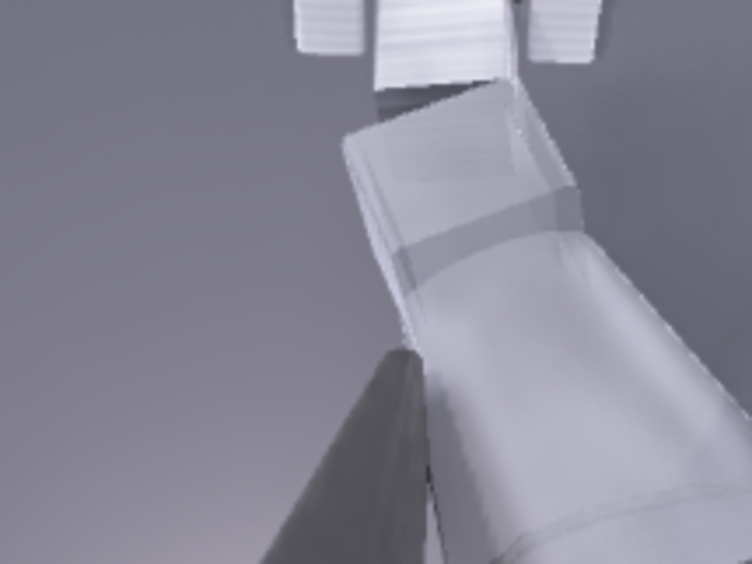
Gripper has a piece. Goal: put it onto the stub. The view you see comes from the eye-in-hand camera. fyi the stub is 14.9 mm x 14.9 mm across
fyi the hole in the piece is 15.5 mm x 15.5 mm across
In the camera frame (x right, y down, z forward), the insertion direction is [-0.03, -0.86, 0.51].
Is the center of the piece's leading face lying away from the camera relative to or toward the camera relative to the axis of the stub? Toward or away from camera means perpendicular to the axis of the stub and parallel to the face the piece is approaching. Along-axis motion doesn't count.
Toward
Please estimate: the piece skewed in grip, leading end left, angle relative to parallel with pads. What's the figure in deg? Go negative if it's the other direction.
19.2
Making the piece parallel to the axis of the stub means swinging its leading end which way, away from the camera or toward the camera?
Toward
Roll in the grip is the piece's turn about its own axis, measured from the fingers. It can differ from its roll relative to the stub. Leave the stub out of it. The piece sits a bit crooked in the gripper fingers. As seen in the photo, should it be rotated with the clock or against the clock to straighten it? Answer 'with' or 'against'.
with
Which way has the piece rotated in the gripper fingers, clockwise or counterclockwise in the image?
Counterclockwise
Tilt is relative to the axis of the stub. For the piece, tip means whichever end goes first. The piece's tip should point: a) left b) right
b
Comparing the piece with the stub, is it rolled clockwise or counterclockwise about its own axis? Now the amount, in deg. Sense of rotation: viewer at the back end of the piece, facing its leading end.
Counterclockwise, 2.1°
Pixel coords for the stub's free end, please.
(450, 133)
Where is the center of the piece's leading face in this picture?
(443, 168)
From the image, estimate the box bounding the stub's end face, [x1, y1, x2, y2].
[372, 78, 522, 184]
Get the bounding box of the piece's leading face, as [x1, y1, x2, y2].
[338, 70, 536, 257]
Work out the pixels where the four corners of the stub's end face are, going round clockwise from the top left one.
(372, 89), (512, 78), (522, 174), (393, 184)
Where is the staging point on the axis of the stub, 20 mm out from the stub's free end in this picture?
(452, 277)
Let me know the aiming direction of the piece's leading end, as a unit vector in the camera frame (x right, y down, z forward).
[-0.35, -0.78, 0.51]
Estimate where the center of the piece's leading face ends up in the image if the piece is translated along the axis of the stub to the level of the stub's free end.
(442, 124)
